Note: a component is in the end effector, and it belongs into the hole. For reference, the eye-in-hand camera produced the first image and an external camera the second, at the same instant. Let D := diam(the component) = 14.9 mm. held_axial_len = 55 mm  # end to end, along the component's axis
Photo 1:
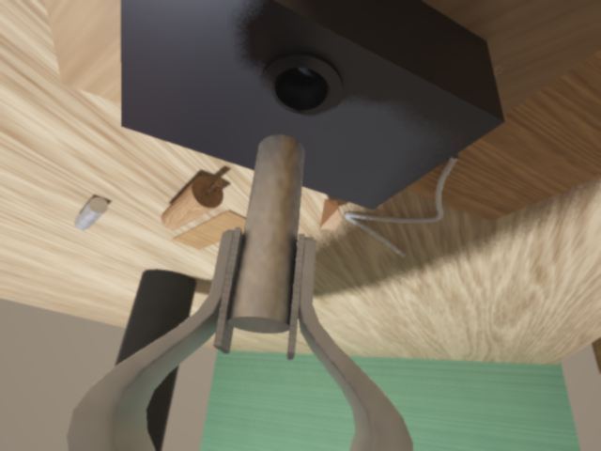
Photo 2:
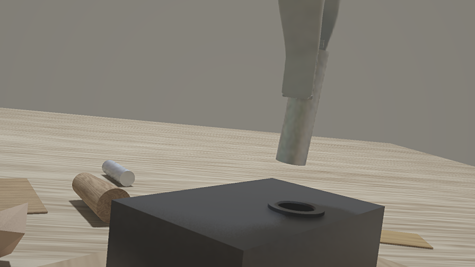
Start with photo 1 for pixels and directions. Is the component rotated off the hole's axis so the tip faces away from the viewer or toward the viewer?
Away
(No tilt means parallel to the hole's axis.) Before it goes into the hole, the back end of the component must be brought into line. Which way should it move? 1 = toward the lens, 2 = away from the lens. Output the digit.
2
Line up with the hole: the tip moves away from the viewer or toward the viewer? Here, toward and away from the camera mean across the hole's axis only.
Toward
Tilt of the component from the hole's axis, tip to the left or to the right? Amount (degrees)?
0 deg
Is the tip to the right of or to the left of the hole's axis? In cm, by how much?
Left, 0.38 cm
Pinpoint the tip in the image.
(281, 152)
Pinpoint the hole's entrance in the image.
(300, 92)
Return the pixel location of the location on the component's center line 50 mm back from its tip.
(261, 304)
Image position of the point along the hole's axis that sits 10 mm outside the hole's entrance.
(298, 115)
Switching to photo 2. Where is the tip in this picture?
(290, 161)
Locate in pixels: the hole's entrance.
(296, 205)
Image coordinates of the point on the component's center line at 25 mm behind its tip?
(300, 111)
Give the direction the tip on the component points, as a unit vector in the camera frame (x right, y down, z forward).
[-0.18, 0.97, 0.13]
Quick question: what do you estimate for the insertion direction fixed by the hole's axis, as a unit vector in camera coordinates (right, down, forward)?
[-0.11, 0.99, 0.10]
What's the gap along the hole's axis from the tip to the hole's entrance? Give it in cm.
2.02 cm
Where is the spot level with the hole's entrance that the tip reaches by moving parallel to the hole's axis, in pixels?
(285, 202)
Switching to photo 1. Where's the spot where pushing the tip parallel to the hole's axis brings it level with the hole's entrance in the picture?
(287, 105)
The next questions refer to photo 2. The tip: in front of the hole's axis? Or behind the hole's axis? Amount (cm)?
Behind, 0.51 cm
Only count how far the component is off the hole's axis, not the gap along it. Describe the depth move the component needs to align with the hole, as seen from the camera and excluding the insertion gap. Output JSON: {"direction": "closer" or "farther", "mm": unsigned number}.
{"direction": "closer", "mm": 5.1}
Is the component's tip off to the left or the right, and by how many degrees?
The left, 5°
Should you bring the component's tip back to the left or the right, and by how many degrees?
The right, 5°
